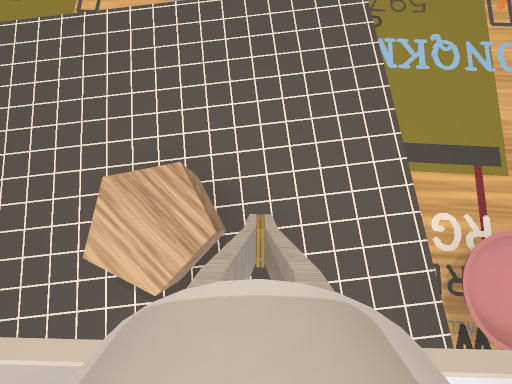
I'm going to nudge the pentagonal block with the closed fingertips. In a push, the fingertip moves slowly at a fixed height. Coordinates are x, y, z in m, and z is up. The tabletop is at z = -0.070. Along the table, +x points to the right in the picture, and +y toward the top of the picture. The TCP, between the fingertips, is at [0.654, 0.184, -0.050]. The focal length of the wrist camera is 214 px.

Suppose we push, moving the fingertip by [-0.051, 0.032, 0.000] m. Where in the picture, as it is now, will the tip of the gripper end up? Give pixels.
[185, 183]

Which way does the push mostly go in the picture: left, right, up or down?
left

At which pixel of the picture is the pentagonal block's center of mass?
[161, 223]

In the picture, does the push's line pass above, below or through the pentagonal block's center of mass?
Above it

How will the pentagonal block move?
It slides, and turns counterclockwise by about 30° (seen from above).

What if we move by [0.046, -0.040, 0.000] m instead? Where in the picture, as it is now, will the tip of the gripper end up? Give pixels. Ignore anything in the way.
[334, 296]
